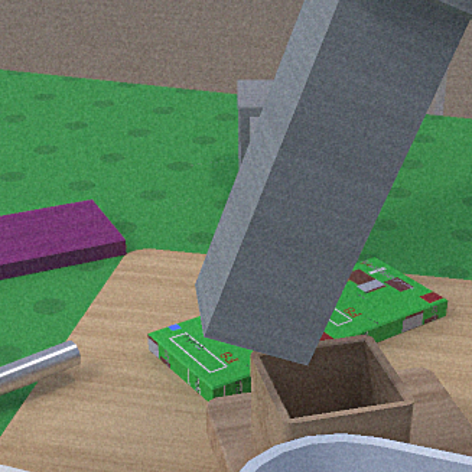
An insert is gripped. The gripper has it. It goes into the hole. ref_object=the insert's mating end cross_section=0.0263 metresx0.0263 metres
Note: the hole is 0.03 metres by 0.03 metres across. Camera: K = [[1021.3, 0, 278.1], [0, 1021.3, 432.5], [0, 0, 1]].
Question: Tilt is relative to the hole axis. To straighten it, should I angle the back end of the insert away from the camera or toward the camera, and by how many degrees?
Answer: Toward the camera, 5.0 degrees
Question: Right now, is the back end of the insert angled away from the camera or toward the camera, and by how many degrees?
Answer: Away from the camera, 5.0 degrees
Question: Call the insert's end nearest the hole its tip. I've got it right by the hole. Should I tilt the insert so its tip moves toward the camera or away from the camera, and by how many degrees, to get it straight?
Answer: Tip away from the camera, 5.0°
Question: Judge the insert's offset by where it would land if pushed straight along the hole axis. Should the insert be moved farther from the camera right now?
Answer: Yes
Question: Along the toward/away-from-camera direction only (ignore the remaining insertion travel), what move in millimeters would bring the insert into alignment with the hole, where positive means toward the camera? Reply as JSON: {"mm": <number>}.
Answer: {"mm": -6.6}
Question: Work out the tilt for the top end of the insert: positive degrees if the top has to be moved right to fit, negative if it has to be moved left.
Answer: -21.1°
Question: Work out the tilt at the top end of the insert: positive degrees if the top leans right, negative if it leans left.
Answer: +21.1°
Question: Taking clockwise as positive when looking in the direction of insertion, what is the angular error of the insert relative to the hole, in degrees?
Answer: 7.8°
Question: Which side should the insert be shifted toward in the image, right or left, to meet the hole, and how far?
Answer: Right, 20.5 mm
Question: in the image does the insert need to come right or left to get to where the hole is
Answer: right
